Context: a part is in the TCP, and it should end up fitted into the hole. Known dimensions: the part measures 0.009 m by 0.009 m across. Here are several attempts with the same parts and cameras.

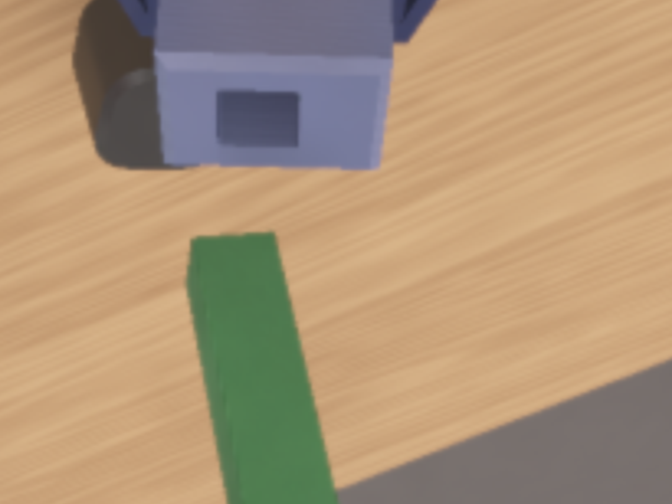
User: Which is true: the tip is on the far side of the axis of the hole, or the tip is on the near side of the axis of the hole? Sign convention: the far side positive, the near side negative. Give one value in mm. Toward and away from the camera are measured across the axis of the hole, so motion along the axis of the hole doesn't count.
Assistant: 2.0
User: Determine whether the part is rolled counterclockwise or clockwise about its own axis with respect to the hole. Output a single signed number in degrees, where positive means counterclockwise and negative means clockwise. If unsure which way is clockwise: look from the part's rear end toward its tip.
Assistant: -7
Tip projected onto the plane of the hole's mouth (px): x=234, y=130

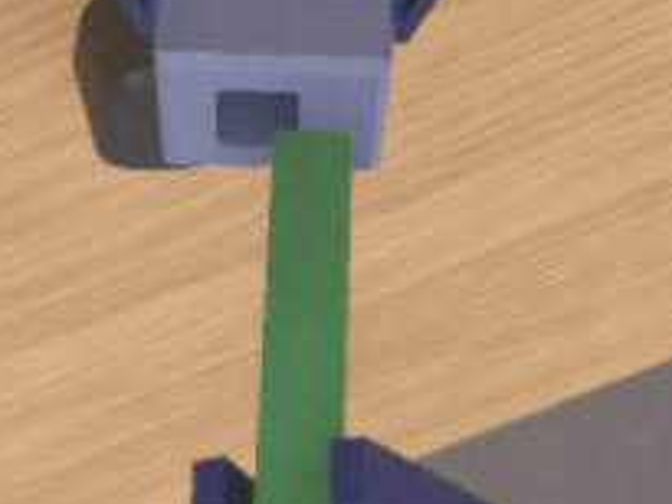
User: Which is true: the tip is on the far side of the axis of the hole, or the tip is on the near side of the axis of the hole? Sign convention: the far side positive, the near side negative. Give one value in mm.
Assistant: 4.7
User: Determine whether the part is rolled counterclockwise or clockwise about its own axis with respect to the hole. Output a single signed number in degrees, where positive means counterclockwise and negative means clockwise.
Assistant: 2
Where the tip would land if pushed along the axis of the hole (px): x=312, y=148

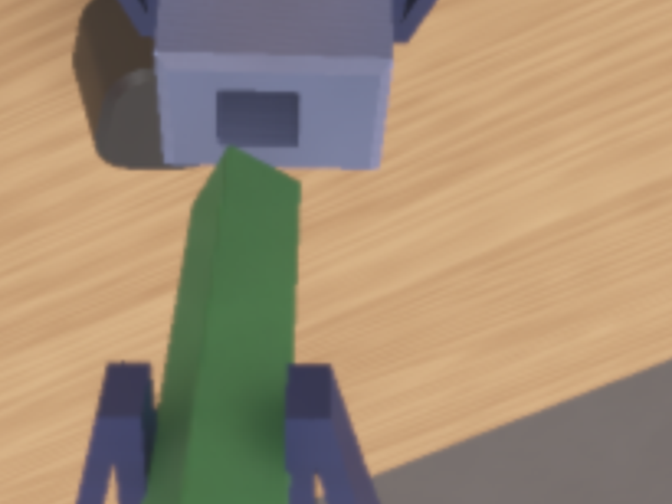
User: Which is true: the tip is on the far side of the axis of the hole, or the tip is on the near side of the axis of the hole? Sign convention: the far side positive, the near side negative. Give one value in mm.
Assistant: -1.3
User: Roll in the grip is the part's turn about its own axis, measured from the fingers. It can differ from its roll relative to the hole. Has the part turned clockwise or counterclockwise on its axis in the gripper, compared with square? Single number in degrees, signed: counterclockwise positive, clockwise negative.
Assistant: -30
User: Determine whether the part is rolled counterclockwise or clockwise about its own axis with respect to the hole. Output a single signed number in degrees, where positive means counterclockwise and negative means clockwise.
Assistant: -28
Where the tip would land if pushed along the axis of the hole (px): x=248, y=111

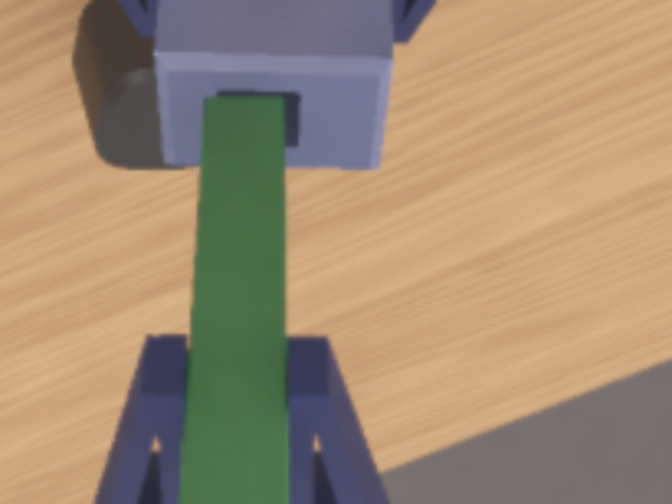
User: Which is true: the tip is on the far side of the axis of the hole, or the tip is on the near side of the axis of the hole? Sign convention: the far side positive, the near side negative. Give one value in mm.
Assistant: 0.5
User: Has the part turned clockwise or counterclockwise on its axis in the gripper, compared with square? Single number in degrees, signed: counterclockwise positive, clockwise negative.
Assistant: 0
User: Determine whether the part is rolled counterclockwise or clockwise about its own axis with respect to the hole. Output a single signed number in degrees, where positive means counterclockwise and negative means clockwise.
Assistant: 1
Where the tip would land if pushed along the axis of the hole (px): x=245, y=122

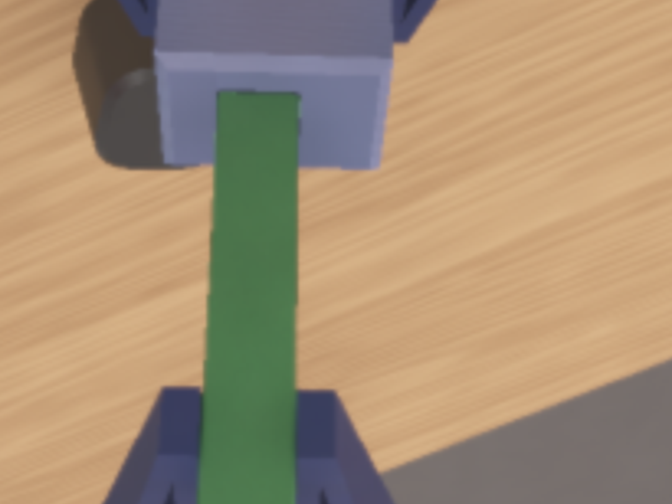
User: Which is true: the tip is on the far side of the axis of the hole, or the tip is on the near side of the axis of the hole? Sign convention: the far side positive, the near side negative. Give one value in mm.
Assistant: 0.0
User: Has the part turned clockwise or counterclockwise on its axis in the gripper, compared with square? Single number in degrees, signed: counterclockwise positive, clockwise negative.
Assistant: 0
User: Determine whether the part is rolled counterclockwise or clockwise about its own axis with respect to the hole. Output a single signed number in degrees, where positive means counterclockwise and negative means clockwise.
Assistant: 0
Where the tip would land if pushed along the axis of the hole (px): x=258, y=119

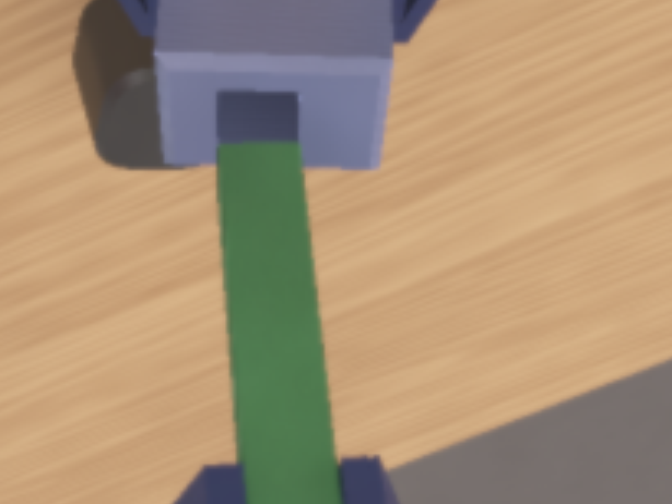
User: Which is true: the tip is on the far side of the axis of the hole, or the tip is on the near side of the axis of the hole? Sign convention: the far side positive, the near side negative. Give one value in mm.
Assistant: 0.1
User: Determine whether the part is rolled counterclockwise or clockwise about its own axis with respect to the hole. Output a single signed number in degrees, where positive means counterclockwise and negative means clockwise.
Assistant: -2
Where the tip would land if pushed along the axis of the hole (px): x=259, y=120

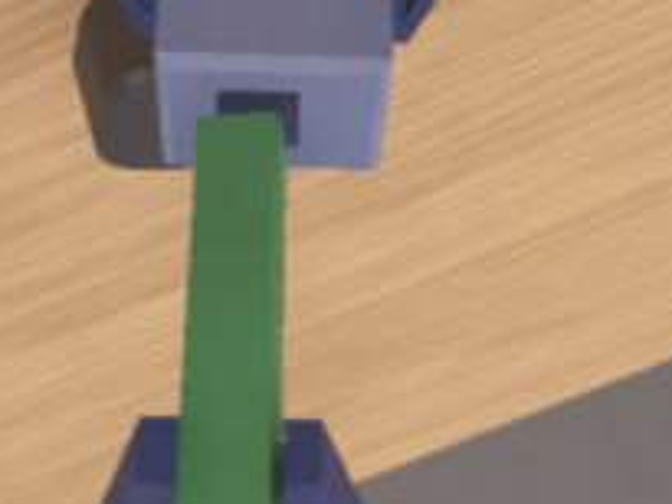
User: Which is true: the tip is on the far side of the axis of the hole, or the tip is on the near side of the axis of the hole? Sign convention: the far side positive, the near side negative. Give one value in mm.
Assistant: 0.3
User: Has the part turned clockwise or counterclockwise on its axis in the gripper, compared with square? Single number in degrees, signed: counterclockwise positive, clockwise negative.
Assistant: 8
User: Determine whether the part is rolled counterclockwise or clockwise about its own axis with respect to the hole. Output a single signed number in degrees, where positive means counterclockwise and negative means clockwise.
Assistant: 8
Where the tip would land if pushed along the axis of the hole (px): x=243, y=120

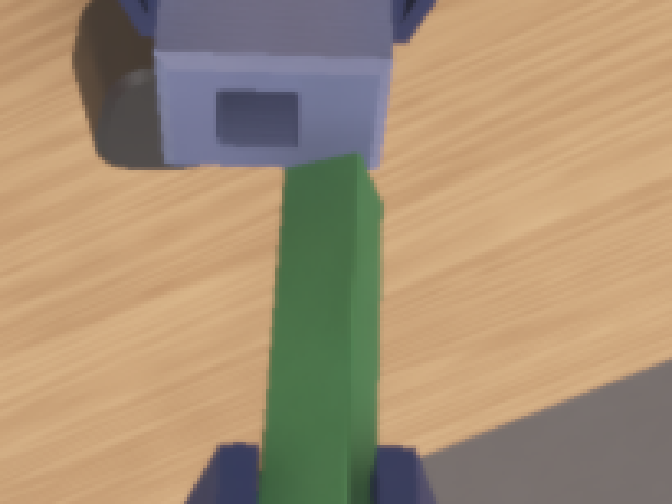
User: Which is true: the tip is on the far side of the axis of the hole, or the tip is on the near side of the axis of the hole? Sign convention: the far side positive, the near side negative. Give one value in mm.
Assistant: 3.8
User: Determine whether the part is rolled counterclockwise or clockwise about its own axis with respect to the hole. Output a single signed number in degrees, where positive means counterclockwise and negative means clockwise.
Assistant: 22
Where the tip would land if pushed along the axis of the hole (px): x=333, y=143
